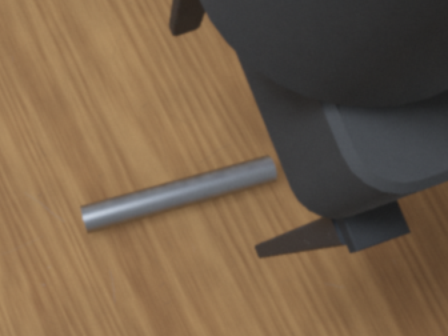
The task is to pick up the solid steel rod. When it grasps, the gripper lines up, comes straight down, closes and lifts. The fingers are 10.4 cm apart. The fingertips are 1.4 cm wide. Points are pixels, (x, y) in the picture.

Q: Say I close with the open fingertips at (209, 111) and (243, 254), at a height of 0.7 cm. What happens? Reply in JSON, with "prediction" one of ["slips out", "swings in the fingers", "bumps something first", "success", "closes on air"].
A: {"prediction": "success"}
